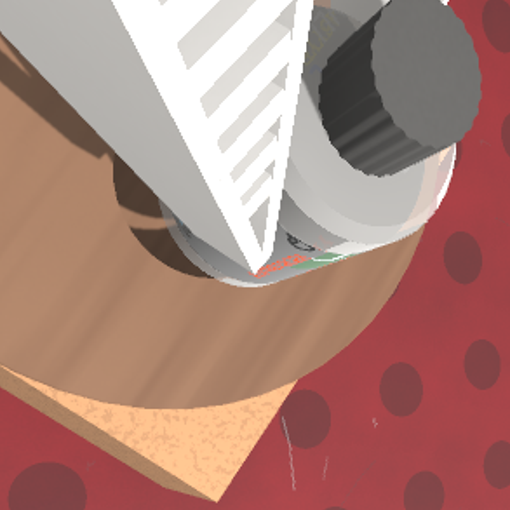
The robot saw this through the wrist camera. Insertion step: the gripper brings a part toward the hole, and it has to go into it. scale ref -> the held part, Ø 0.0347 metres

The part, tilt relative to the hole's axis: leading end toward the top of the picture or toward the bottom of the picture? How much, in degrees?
Down, 3°

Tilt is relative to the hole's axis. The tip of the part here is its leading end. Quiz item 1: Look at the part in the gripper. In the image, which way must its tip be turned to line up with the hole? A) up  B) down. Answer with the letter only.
A

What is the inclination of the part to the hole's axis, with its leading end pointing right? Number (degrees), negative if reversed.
-4

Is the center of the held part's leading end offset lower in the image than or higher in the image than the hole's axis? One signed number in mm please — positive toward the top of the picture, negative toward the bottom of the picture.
-2.9

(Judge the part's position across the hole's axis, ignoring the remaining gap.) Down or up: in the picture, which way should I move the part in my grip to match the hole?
up
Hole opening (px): (204, 187)
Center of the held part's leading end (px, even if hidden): (238, 200)
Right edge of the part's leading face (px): (304, 210)
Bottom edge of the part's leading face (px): (241, 278)
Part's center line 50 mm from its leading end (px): (385, 101)
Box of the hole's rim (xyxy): [113, 91, 285, 278]
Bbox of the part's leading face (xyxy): [164, 119, 304, 278]
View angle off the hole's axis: 21°
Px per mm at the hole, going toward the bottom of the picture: 5.2
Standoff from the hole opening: 4.2 mm
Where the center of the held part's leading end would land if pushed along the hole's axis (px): (232, 205)
